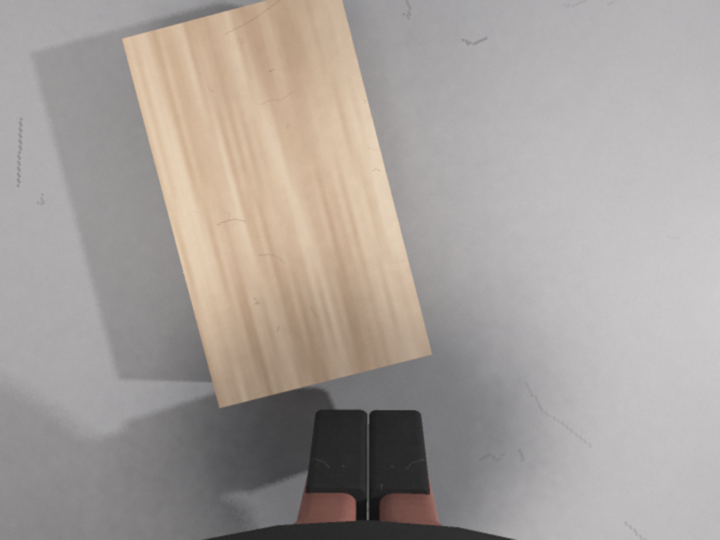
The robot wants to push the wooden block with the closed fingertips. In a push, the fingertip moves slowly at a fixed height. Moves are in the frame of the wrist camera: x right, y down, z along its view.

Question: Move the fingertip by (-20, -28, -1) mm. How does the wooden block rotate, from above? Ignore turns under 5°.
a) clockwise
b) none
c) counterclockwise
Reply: a

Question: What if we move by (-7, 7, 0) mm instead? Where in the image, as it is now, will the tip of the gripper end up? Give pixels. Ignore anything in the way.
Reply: (330, 478)

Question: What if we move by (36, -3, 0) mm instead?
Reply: (551, 425)
